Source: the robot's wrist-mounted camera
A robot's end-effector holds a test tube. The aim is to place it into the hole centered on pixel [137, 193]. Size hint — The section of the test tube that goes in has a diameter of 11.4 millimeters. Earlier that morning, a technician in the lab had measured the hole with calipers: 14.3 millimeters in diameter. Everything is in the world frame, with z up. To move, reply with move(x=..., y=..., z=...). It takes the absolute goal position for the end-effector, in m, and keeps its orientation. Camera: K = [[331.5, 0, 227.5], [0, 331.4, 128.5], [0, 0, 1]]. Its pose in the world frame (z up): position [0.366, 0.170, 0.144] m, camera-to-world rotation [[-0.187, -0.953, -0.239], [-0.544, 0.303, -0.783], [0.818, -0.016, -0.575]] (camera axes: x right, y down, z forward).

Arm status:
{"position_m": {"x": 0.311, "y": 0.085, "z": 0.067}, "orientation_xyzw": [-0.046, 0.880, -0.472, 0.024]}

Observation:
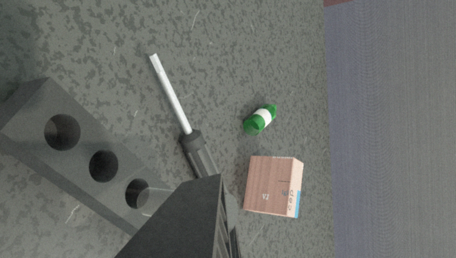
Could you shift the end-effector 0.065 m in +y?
move(x=0.311, y=0.150, z=0.067)

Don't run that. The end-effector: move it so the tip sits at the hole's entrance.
move(x=0.309, y=0.077, z=0.051)
